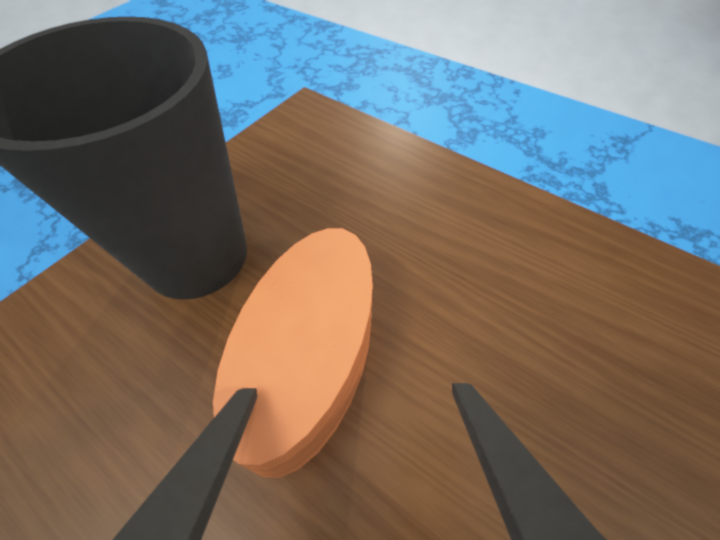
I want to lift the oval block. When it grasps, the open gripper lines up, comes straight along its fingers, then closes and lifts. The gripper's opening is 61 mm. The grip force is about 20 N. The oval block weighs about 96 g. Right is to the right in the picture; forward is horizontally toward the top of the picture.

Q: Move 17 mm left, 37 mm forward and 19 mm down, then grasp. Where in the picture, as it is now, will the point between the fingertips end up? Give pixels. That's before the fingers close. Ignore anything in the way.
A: (315, 314)

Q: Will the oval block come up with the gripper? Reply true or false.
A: true

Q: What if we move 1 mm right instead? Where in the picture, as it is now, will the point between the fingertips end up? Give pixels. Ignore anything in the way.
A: (356, 390)

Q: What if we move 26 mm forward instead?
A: (355, 315)

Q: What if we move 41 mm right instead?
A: (487, 390)
